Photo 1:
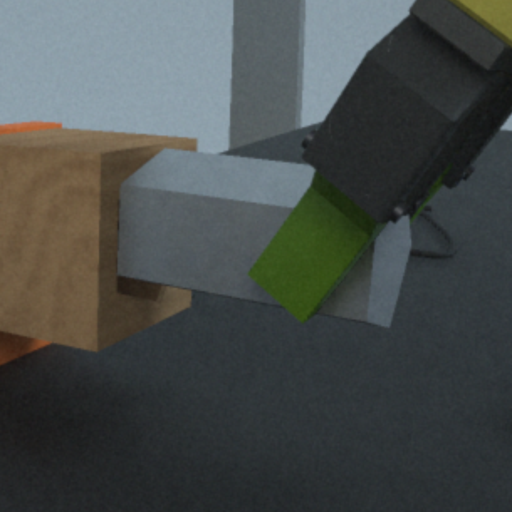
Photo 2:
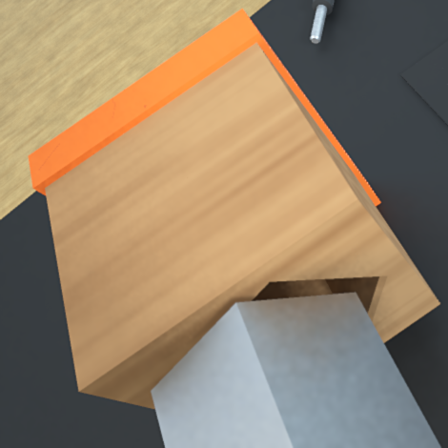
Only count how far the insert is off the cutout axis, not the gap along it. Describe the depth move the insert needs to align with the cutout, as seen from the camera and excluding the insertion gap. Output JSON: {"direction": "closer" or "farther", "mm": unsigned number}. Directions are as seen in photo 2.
{"direction": "farther", "mm": 3.8}

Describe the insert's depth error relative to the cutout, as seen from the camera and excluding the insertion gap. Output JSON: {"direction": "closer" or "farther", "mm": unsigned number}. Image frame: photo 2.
{"direction": "closer", "mm": 3.8}

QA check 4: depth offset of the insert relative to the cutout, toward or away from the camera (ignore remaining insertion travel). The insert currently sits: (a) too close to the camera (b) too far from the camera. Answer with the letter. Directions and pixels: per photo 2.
a

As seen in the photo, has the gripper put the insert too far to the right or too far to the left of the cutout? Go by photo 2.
It has put it too far to the left.

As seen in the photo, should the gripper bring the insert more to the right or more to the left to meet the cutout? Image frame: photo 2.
It should bring it more to the right.
